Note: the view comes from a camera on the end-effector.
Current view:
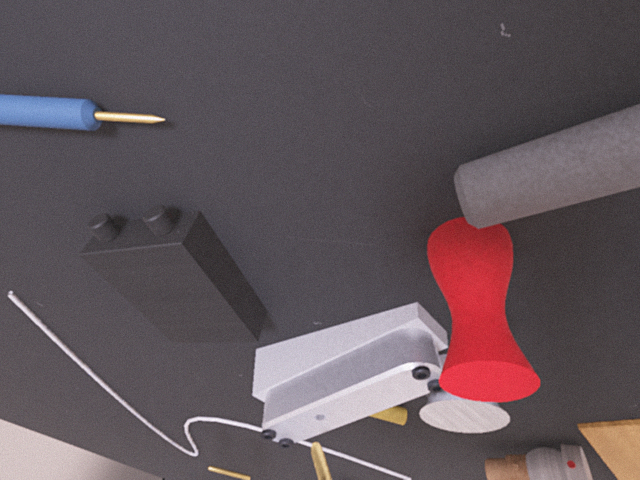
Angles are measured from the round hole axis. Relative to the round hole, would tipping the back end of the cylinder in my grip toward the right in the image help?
No
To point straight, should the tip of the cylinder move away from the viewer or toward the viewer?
toward
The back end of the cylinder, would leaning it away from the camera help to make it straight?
Yes
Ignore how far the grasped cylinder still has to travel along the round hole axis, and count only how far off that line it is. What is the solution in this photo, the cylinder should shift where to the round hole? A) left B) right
B
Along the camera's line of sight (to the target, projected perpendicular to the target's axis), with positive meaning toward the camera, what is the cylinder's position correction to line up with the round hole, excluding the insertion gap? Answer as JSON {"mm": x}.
{"mm": 2}
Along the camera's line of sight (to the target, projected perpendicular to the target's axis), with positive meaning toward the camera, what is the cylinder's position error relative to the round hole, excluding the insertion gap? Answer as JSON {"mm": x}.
{"mm": -2}
